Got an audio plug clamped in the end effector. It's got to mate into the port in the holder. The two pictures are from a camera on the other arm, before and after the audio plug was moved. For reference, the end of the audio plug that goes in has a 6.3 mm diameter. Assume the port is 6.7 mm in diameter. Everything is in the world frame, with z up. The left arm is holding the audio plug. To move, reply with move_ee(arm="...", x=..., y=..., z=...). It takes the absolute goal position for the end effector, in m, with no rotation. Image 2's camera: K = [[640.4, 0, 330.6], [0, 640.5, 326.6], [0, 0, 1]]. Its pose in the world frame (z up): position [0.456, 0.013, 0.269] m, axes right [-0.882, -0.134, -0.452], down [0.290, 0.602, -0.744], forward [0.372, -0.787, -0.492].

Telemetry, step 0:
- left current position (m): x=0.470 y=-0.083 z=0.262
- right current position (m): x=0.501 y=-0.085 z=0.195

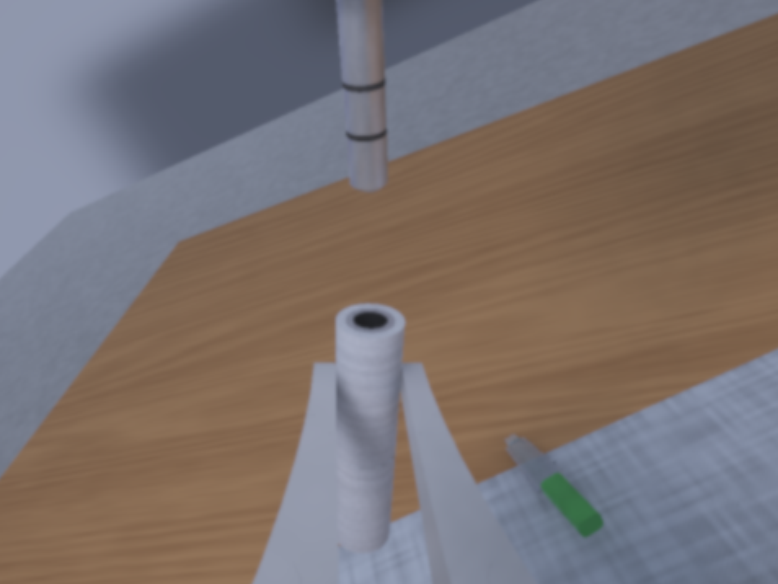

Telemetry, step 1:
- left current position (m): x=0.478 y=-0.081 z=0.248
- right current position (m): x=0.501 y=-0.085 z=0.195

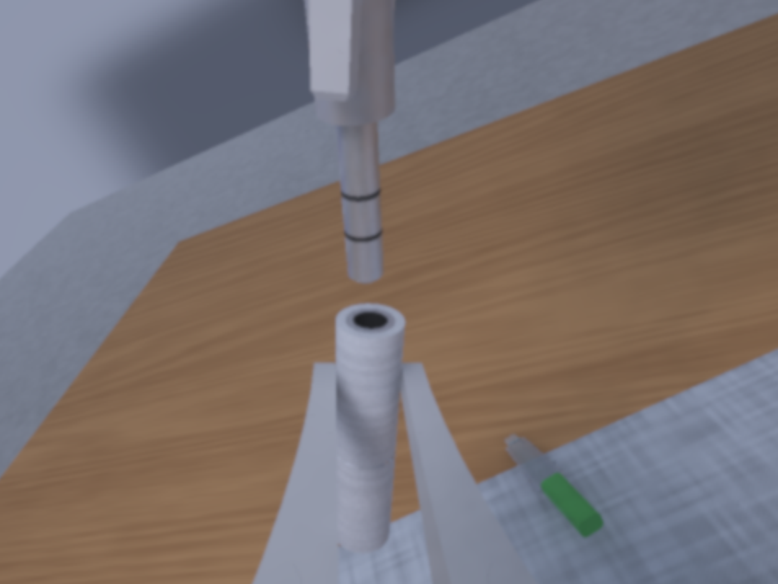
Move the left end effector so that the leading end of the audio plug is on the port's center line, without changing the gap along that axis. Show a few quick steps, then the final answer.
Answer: Now at x=0.478 y=-0.081 z=0.248
Move by x=-0.001 y=-0.002 z=-0.001
x: 0.478 - 0.001 = 0.477
y: -0.081 - 0.002 = -0.083
z: 0.248 - 0.001 = 0.247
So: move_ee(arm="left", x=0.477, y=-0.083, z=0.247)
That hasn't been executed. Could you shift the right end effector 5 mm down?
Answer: move_ee(arm="right", x=0.501, y=-0.085, z=0.190)
